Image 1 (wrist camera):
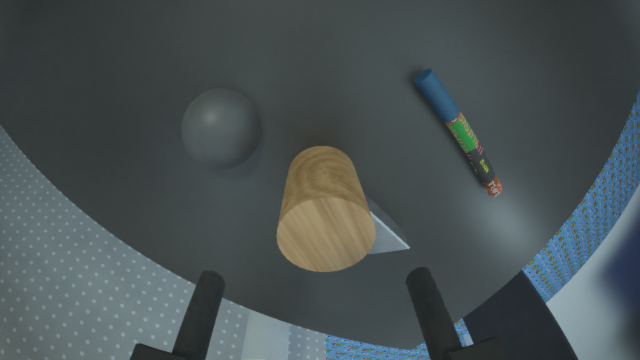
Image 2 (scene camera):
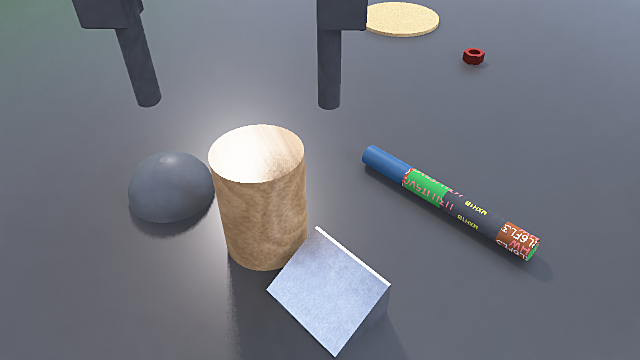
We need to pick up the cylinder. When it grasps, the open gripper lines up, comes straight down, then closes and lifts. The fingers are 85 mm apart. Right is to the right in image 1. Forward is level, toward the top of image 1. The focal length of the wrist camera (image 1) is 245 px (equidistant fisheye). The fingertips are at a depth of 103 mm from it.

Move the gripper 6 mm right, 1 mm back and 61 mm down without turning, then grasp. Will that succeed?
Yes

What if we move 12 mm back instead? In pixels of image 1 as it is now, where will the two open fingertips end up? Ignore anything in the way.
(231, 295) and (400, 292)

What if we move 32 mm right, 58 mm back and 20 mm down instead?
(299, 313) and (420, 303)
